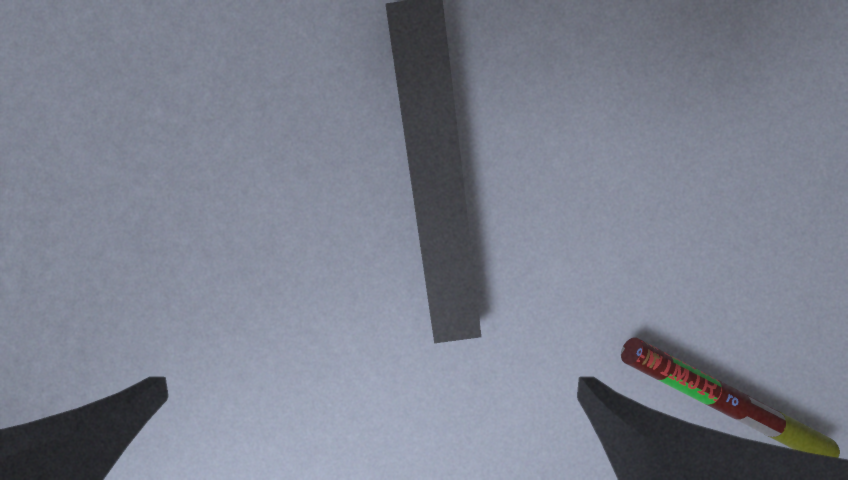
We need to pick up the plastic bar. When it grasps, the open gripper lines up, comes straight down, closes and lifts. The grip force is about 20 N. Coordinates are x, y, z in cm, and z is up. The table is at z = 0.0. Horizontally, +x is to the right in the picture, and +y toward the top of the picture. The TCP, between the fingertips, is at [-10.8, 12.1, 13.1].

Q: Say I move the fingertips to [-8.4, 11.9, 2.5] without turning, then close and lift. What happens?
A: The fingers miss it, and close on air.

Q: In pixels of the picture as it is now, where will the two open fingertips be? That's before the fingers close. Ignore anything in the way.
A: [352, 264] and [544, 265]

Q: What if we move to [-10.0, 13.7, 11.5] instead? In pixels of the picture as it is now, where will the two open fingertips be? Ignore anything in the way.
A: [231, 295] and [591, 296]

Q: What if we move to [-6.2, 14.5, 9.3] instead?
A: [383, 246] and [684, 247]
